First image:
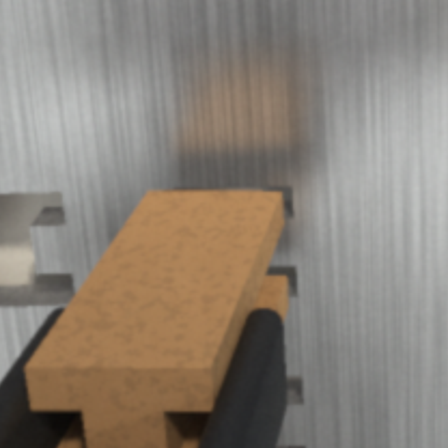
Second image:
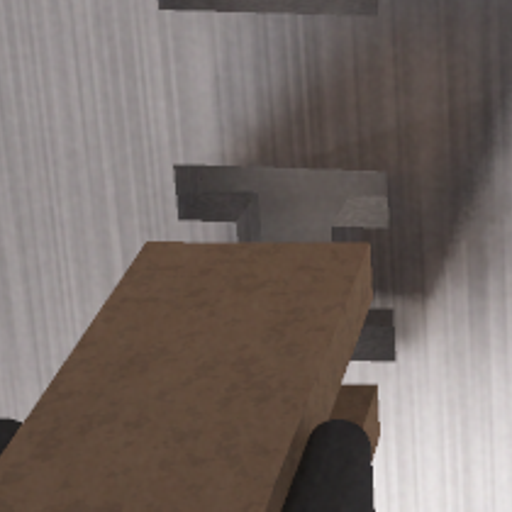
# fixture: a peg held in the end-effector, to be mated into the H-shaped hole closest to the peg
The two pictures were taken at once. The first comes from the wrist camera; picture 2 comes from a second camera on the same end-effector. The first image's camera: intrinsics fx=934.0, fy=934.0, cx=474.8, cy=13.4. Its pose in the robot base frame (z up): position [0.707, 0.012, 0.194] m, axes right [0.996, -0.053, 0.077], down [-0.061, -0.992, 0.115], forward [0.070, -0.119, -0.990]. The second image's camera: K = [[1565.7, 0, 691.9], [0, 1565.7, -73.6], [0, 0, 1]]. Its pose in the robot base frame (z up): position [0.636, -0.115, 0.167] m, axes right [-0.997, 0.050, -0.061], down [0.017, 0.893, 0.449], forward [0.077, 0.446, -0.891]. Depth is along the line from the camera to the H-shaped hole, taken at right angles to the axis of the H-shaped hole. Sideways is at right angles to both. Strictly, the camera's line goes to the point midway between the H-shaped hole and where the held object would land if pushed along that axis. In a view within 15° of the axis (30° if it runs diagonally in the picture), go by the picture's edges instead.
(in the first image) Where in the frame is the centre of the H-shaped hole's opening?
[231, 244]

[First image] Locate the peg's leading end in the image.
[219, 250]

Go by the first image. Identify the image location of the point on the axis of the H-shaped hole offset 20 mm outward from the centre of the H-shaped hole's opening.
[202, 331]

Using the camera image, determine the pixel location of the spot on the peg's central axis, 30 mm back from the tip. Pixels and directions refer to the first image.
[145, 406]

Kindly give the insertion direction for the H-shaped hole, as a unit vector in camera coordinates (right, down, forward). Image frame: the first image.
[-0.08, -0.29, 0.96]

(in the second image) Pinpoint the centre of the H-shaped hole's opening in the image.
[286, 264]

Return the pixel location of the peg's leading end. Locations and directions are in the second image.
[265, 340]

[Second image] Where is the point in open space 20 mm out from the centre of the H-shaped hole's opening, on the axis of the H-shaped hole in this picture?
[199, 404]

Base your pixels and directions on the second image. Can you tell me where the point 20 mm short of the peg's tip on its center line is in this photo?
[190, 501]

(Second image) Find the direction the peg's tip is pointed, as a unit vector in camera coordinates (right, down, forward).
[-0.01, -0.29, 0.96]

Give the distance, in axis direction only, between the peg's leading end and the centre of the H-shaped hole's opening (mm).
6.6 mm

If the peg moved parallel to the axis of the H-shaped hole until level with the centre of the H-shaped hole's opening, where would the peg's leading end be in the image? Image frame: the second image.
[291, 297]

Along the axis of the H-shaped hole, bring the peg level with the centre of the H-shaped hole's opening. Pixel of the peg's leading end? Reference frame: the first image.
[228, 224]

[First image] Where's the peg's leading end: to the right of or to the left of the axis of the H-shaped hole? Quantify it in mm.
left, 1.2 mm

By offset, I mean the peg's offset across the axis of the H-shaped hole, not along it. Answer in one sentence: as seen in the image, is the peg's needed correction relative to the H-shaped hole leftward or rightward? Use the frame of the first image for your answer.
Its needed correction is rightward.

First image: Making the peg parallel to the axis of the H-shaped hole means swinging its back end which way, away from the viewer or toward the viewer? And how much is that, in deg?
toward, 1°

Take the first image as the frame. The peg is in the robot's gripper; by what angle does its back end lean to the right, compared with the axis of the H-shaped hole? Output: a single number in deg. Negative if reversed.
-4

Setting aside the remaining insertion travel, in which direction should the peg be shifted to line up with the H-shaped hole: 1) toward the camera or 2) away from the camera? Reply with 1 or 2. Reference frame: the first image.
2

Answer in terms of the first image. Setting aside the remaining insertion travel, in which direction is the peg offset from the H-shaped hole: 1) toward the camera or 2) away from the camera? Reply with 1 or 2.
1

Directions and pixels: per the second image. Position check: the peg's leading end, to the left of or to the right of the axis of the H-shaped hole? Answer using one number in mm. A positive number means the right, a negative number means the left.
1.8
